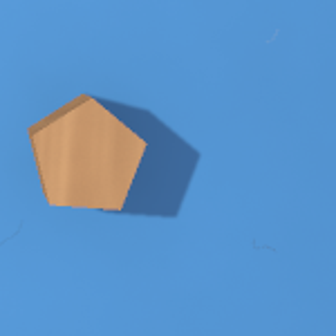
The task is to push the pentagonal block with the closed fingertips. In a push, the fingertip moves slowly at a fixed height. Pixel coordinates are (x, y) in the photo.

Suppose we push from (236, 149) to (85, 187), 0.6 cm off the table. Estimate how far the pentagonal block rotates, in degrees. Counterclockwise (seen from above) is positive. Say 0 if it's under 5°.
-24
